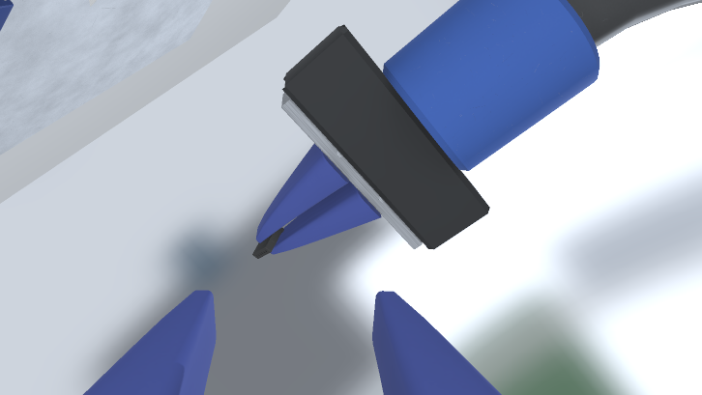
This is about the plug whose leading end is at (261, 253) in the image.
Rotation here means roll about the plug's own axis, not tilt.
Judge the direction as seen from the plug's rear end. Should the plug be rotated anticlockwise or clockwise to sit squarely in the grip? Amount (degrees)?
anticlockwise, 7 degrees
